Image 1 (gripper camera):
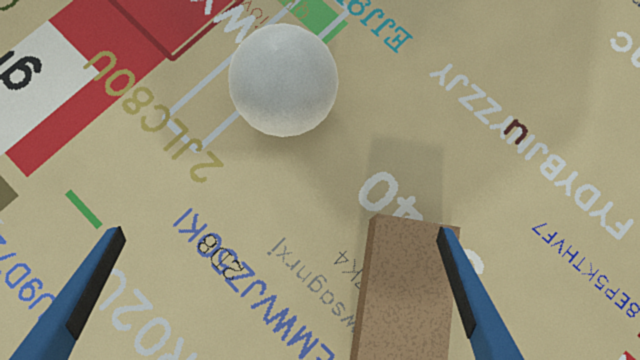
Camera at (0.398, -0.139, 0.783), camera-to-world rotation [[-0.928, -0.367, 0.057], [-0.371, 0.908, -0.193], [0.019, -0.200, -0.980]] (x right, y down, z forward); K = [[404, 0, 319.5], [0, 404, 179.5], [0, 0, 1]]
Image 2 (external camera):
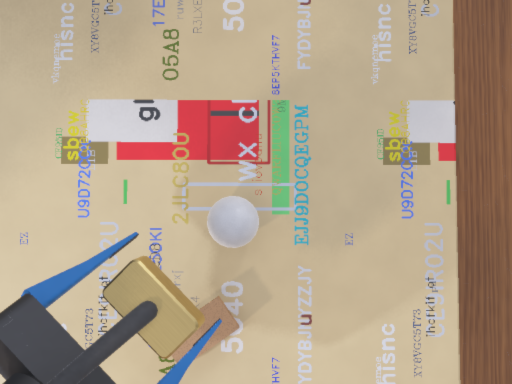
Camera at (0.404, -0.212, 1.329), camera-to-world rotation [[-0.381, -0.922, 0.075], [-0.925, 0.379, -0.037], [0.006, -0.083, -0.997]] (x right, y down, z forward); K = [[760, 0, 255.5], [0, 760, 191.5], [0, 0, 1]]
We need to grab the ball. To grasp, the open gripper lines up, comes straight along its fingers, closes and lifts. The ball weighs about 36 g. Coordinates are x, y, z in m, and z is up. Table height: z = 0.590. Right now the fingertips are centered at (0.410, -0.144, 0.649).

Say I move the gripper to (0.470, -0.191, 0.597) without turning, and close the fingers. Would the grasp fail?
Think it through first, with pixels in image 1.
Open fingertips: (107, 104) and (319, 105)
Their height above the table: 0.007 m
Way in: a finger hits the ball at (320, 120).
Answer: Yes.

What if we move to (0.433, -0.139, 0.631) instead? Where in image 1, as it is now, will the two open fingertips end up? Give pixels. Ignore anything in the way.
(85, 226) and (362, 226)

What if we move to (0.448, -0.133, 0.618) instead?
(61, 230) and (318, 230)

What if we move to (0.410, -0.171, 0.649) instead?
(161, 158) and (462, 159)

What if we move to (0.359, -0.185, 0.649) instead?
(317, 176) and (617, 177)
